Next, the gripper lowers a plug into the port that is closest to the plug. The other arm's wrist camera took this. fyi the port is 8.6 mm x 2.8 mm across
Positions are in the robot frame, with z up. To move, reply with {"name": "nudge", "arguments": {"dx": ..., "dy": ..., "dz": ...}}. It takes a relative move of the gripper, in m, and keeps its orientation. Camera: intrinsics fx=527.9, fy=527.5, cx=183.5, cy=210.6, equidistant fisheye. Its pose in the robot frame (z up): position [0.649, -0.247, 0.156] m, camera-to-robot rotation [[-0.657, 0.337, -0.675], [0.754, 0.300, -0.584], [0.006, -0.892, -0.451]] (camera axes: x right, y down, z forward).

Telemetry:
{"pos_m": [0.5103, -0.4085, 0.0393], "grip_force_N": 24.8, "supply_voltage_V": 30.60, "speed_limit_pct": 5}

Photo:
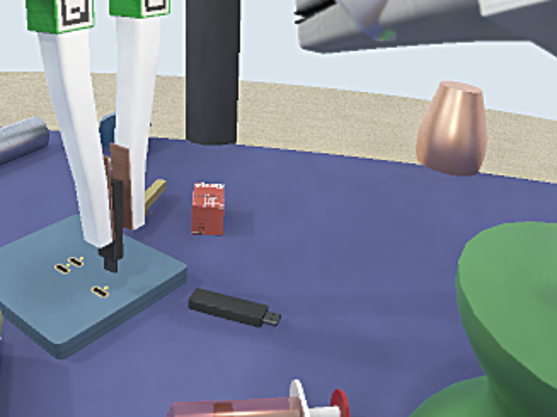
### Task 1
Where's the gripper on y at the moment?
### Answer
-0.4085

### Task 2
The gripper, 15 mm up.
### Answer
{"name": "nudge", "arguments": {"dx": 0.0000, "dy": 0.0000, "dz": 0.0150}}
